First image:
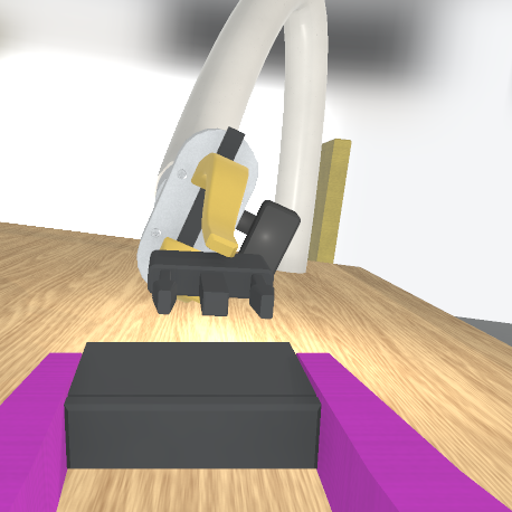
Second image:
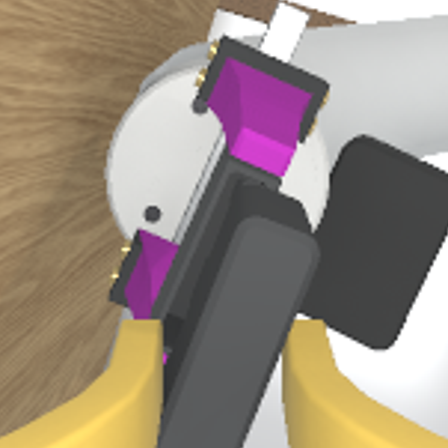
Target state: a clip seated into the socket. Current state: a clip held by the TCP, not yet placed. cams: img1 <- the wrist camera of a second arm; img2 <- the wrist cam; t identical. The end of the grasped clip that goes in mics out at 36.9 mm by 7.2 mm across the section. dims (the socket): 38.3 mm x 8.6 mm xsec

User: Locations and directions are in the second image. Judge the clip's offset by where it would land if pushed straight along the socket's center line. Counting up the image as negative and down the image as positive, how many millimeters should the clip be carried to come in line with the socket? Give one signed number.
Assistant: +9.5 mm
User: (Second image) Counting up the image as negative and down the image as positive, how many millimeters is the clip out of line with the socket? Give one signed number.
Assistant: -9.5 mm
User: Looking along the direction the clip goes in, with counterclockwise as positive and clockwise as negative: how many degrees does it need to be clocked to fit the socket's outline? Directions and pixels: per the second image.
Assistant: -2.7°
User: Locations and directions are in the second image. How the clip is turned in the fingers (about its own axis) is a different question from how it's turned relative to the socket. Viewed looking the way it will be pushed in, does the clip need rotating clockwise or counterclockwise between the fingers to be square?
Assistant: counterclockwise
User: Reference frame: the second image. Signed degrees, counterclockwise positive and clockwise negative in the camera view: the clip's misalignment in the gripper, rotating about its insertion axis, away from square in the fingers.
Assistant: -21.3°
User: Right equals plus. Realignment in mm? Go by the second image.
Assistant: -1.7 mm
